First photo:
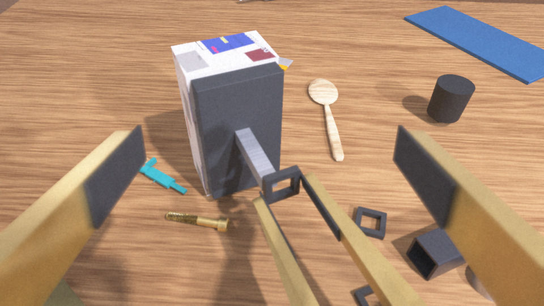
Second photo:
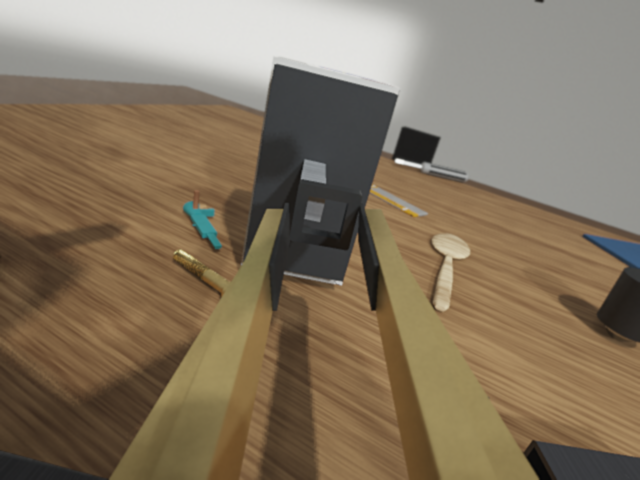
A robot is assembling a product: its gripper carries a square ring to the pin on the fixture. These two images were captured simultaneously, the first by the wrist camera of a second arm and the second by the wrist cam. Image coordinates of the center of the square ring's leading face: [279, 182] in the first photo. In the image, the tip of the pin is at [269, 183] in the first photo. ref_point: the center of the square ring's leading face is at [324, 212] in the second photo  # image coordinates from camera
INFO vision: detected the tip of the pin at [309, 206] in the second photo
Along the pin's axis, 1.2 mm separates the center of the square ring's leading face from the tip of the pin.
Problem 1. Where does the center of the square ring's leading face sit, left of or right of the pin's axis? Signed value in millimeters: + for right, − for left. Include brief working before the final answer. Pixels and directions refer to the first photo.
Leading end at [279, 182], pin at [269, 183]
Gap along the axis ≈ 1.2 mm
Pushed straight on, it lands at [278, 180]
Its miss has a component of 9.0 px right
Scale that way ≈ 1.92 px/mm
Offset = 9.0 / 1.92 = 4.7 mm
So: 4.7
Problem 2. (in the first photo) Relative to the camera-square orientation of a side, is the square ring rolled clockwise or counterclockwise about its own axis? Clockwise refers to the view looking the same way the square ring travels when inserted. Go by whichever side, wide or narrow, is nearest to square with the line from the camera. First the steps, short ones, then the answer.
Across its leading end, its midline runs from [262, 188] to [296, 176]
Square to the camera, that would run from [263, 191] to [295, 172]
So it's rolled about 20° clockwise
So: clockwise
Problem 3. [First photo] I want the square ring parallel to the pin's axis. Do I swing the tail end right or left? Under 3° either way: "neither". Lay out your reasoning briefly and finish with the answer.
Leading end at [279, 182]
10 mm back along its center line: [288, 196]
If it were straight, that would be at [288, 196]
The difference has a component of 0.0 px right
At about 1.99 px/mm, that's 0.0 / 1.99 = 0.0 mm
Its tail end leans asin(0.0 / 10) = 0° that way
So: neither
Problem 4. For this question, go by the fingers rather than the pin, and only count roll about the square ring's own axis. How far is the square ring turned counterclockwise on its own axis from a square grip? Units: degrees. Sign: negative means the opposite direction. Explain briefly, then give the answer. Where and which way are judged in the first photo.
Across its leading end, its midline runs from [262, 188] to [296, 176]
Square in the fingers, that would run from [263, 190] to [296, 174]
So it's rolled about 11° clockwise
So: -11
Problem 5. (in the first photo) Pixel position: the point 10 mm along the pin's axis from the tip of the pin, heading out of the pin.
[277, 197]
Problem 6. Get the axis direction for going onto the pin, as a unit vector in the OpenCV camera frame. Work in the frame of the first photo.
[-0.40, -0.65, 0.64]
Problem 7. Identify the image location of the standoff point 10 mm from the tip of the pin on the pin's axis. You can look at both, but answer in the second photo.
[308, 219]
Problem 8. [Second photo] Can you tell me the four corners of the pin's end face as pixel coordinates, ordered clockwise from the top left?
[298, 191], [326, 197], [319, 221], [293, 216]
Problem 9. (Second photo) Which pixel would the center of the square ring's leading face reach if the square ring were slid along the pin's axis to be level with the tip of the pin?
[324, 211]
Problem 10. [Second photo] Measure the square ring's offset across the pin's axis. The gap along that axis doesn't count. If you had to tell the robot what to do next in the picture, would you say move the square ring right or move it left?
I'd say move it left.
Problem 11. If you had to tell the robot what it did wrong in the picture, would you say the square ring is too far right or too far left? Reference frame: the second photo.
I'd say it's too far right.
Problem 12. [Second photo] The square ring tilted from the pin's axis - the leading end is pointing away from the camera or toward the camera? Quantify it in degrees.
0°
